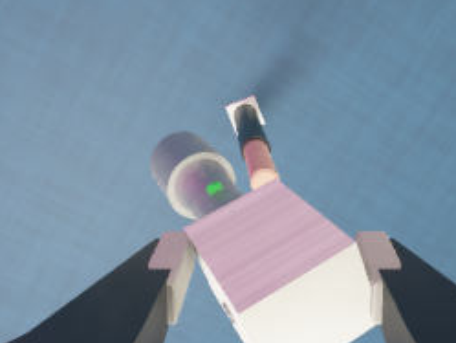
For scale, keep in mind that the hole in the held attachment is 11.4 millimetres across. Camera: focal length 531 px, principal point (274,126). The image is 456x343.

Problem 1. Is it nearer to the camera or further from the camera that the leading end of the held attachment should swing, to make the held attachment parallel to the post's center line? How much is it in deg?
Further, 3°
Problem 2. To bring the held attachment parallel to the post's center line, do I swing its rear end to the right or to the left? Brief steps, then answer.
Leading end at (181,161)
50 mm back along its center line: (234,223)
If it were straight, that would be at (169,223)
The difference has a component of 63.3 px to the right
At about 4.18 px/mm, that's 63.3 / 4.18 = 15.1 mm
Its rear end leans asin(15.1 / 50) = 18° that way, so its leading end points to the left
Final answer: Left
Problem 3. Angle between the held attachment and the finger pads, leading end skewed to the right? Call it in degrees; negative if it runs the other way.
-24
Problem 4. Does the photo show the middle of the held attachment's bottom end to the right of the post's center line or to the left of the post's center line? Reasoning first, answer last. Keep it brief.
Leading end at (181,161), post at (265,183)
Gap along the axis ≈ 10.8 mm
Pushed straight on, it lands at (182,152)
Its miss has a component of 79.8 px to the left
Scale that way ≈ 2.84 px/mm
Offset = 79.8 / 2.84 = 28.1 mm
Final answer: Left
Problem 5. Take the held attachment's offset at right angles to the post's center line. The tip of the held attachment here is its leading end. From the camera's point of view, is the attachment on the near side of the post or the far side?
The near side.
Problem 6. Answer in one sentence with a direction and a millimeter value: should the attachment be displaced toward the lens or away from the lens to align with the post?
It should be displaced 14.3 mm away from the lens.
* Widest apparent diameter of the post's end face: 23 px
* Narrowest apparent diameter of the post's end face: 21 px
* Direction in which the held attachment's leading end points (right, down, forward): [-0.41, -0.25, 0.88]
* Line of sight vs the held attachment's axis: 24°
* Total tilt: 18°
